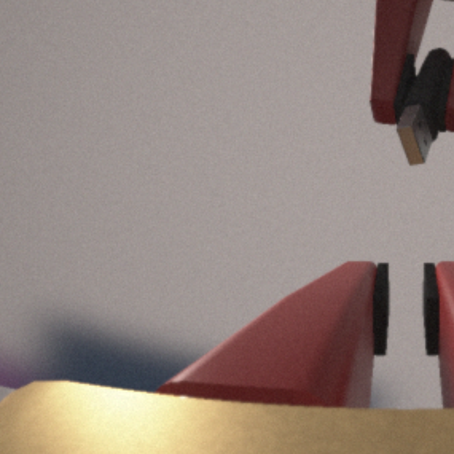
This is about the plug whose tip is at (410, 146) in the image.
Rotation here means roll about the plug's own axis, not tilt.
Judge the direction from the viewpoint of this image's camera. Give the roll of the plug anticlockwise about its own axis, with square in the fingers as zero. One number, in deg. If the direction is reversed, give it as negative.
18
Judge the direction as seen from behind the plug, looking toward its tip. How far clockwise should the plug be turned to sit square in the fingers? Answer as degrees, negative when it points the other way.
-18
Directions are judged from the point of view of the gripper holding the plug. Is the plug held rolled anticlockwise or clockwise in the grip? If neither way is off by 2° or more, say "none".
clockwise
